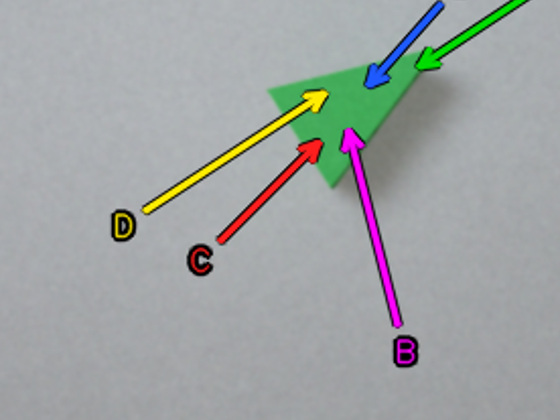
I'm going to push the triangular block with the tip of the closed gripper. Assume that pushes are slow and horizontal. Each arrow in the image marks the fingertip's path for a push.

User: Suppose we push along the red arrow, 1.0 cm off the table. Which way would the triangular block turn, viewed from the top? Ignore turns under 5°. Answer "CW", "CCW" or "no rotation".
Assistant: no rotation
